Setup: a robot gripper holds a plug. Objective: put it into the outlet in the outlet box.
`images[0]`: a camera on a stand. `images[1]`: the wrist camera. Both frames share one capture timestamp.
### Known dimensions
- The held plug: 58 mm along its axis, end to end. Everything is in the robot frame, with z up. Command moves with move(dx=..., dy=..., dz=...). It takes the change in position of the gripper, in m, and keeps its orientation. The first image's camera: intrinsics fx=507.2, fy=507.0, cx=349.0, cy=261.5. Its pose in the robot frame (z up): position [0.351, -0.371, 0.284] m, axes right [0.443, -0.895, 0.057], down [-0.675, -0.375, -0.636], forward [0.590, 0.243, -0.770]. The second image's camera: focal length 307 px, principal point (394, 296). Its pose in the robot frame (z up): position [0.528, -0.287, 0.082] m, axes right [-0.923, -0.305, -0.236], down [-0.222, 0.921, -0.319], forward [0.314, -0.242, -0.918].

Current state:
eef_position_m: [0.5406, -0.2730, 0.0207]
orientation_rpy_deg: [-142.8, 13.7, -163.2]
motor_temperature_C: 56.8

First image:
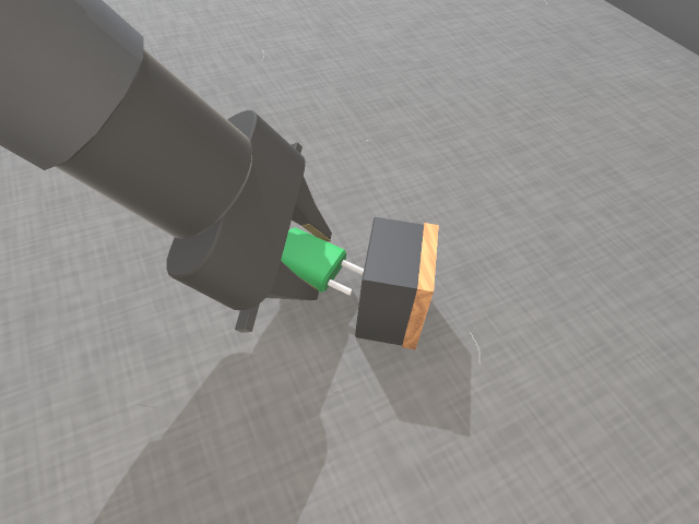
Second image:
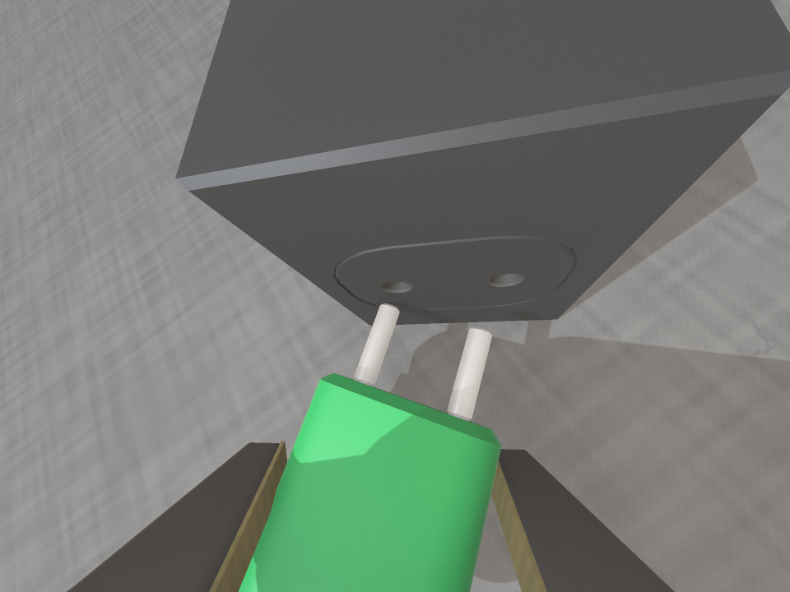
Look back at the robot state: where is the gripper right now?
[0.5406, -0.2730, 0.0207]
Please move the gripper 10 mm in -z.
move(dx=0.0000, dy=0.0000, dz=-0.0100)
